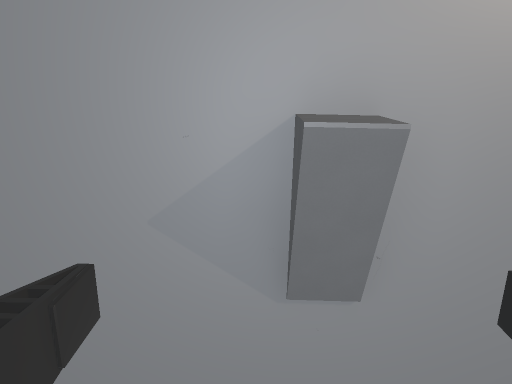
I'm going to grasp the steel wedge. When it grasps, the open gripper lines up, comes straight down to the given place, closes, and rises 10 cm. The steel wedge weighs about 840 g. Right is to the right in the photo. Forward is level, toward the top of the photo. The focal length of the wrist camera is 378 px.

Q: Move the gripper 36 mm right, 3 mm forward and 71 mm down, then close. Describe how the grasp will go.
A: The fingers miss it, and close on air.

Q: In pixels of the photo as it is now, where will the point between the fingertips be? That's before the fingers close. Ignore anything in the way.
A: (364, 203)

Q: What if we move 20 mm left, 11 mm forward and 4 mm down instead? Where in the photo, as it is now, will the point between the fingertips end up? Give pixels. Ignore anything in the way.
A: (223, 249)

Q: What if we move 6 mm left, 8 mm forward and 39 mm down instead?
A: (273, 216)
